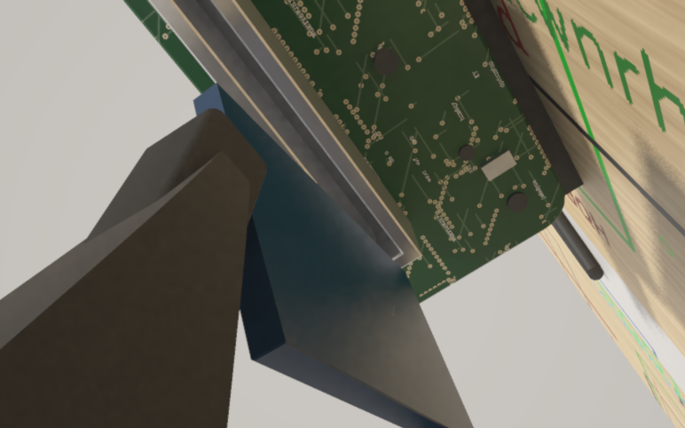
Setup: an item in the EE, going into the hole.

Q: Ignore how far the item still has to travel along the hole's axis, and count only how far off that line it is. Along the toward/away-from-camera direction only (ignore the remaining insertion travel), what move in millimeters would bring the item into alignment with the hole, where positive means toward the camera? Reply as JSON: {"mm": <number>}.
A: {"mm": 7.0}
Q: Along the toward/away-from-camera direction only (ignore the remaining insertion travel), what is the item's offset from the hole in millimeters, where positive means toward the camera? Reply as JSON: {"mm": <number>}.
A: {"mm": -7.0}
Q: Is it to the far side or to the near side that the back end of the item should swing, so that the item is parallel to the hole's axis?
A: near side
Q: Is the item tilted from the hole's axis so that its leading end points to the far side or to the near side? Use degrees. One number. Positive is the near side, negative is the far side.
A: 23
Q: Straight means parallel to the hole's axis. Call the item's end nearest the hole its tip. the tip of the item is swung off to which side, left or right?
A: left
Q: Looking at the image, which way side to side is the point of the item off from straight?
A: Left
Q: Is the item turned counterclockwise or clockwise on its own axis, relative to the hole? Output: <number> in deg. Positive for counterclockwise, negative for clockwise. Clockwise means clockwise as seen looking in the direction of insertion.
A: -1
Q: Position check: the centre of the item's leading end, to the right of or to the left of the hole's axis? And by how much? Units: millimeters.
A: right, 3.9 mm
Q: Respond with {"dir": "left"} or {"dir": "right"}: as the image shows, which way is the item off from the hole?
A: {"dir": "right"}
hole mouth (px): (300, 142)
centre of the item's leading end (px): (324, 206)
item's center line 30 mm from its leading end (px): (379, 354)
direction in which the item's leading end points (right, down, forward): [-0.28, -0.78, 0.56]
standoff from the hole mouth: 14.2 mm
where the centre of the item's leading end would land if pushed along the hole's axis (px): (322, 176)
